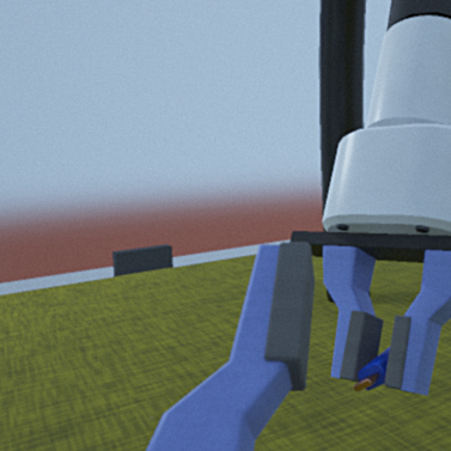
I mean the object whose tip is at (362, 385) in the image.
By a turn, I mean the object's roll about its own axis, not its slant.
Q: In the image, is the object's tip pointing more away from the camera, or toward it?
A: Toward

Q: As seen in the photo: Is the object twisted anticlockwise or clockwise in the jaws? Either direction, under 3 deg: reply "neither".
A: Anticlockwise
